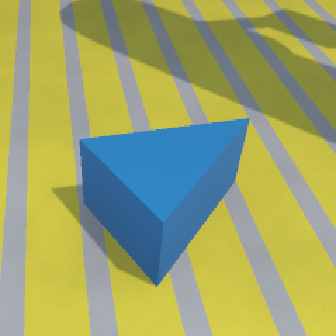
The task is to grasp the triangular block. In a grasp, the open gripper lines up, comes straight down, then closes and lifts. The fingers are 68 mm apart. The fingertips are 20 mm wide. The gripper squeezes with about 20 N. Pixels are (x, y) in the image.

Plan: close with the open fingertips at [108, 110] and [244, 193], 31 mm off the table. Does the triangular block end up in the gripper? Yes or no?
Yes
